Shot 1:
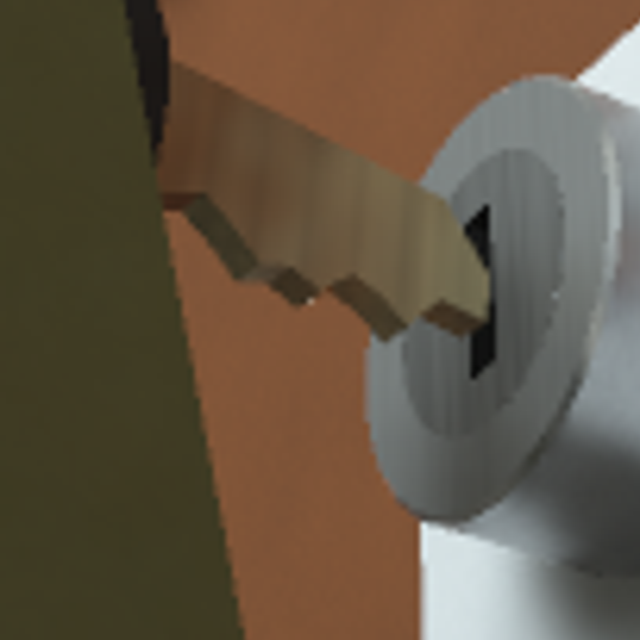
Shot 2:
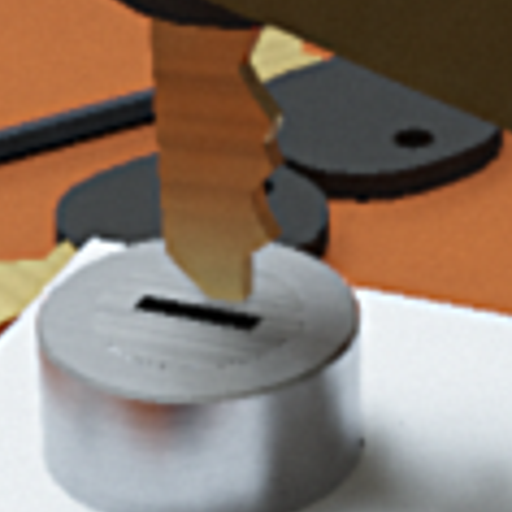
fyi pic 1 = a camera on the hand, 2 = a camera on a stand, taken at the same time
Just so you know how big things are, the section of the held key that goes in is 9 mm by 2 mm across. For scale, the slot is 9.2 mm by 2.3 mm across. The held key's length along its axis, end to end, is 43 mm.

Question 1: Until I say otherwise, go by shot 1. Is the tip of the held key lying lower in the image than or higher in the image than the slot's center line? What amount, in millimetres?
lower, 0.9 mm

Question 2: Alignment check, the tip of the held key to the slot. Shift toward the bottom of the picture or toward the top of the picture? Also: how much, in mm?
up, 0.9 mm

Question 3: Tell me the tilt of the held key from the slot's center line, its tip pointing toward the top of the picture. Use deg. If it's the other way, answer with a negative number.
-6

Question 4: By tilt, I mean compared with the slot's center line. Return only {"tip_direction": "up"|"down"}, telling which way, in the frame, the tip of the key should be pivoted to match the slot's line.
{"tip_direction": "up"}

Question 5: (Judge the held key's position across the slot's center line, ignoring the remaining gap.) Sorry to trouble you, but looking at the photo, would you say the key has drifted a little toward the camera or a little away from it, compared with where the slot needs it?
toward

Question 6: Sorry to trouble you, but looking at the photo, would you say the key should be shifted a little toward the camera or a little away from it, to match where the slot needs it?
away

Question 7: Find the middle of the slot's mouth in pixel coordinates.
(481, 289)

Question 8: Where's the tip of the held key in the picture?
(475, 306)

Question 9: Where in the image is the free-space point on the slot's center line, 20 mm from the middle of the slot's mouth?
(139, 170)

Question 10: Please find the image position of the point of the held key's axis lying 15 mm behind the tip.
(233, 184)

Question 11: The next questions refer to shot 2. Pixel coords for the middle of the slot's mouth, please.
(197, 313)

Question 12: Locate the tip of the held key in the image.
(230, 294)

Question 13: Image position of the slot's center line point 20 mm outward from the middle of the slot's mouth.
(189, 54)

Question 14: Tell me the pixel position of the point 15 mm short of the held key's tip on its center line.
(218, 92)

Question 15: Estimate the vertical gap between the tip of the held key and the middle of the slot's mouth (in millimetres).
1.3 mm

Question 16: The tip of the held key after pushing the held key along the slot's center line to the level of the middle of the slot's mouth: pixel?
(231, 310)

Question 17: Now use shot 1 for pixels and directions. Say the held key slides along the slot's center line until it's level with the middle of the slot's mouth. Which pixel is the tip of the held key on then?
(496, 313)

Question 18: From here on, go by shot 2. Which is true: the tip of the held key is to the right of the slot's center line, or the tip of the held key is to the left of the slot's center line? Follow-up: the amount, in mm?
right, 2.4 mm

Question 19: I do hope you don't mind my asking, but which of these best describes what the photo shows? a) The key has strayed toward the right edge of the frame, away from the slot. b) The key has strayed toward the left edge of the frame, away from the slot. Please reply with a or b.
a

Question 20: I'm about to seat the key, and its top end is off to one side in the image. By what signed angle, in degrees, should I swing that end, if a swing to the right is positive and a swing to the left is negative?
2°

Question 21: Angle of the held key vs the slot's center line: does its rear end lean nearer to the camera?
no
